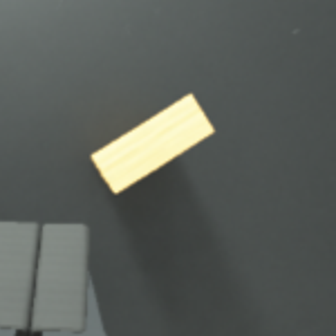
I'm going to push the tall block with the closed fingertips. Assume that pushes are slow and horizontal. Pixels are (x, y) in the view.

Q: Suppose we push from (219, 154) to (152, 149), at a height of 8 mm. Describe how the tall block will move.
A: It slides, and turns counterclockwise by about 25° (seen from above).
